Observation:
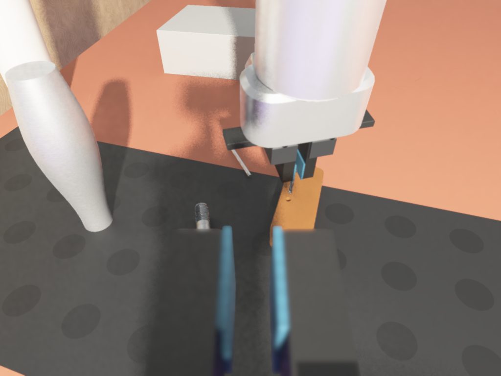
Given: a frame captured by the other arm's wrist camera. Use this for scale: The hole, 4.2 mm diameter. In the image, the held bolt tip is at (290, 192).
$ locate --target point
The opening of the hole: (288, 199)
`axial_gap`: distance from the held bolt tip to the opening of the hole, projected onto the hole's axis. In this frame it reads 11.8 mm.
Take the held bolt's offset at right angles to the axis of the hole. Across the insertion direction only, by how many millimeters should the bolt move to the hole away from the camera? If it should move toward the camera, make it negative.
+3.4 mm

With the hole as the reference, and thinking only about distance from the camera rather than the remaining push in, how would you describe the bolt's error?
Closer to the camera than the target

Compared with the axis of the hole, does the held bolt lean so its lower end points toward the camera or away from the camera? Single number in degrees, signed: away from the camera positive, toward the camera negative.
-2

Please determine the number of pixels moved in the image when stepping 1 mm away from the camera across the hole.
0.8

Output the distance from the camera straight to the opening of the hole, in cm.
31.4 cm

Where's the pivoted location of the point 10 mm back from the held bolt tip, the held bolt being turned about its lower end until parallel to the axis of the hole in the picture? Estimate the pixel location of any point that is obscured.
(290, 183)

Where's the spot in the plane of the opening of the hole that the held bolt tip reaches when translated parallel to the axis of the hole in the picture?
(289, 202)
